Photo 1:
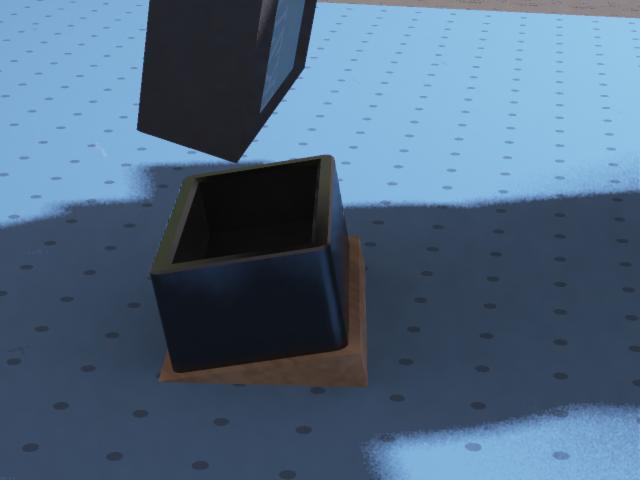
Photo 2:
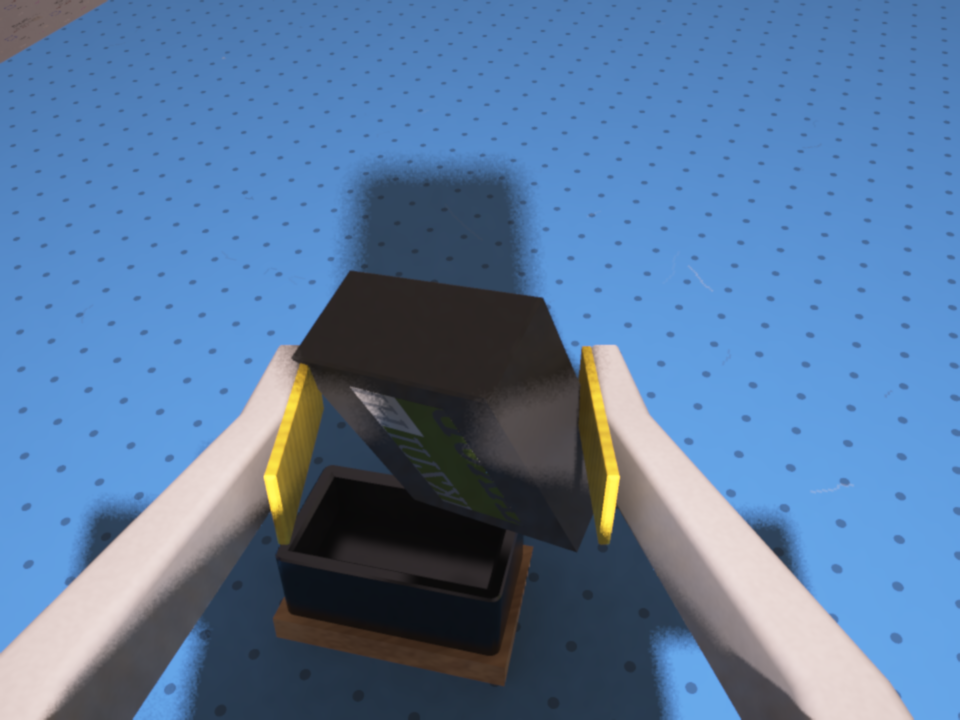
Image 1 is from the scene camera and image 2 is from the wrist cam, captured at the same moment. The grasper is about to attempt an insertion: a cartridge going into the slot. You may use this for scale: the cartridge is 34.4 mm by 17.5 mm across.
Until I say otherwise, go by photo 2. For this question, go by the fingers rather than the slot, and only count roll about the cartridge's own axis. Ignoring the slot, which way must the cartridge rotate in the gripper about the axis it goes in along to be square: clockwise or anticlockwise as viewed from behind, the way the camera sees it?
anticlockwise

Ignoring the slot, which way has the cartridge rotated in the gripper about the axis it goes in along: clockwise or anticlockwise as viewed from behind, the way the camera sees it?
clockwise

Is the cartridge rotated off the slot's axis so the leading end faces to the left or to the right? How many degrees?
Right, 20 deg

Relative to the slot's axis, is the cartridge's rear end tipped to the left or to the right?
Left

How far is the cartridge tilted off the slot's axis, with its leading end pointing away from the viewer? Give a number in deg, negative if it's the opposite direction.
15

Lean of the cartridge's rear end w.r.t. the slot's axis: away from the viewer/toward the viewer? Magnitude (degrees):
Toward, 15 deg

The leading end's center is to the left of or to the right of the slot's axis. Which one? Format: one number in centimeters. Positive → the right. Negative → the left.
2.05

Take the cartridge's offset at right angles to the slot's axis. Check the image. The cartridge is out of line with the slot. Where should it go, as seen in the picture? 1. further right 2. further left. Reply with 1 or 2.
2

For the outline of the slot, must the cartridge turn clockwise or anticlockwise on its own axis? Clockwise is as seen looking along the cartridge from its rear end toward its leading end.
Anticlockwise

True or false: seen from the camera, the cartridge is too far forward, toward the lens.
True

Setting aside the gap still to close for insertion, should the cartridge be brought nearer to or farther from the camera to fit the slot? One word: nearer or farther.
farther
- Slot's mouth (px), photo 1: [249, 207]
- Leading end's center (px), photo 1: [224, 99]
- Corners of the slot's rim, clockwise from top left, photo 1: [197, 178], [316, 160], [310, 241], [169, 262]
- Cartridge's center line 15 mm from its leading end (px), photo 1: [235, 22]
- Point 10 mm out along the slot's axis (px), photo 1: [237, 148]
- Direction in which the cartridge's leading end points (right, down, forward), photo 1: [-0.17, 0.78, 0.60]
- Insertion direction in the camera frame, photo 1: [0.17, 0.92, 0.36]
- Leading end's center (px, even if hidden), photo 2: [511, 483]
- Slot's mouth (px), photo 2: [404, 525]
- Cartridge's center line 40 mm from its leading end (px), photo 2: [427, 355]
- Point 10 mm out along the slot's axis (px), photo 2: [401, 489]
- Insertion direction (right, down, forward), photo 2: [0.00, 0.80, 0.59]
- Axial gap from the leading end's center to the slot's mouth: 1.28 cm
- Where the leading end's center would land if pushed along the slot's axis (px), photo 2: [509, 531]
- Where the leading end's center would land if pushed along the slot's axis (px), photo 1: [239, 169]

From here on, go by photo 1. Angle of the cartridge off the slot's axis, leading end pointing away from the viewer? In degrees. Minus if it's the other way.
19

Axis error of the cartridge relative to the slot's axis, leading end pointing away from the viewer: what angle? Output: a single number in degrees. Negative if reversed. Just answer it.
19
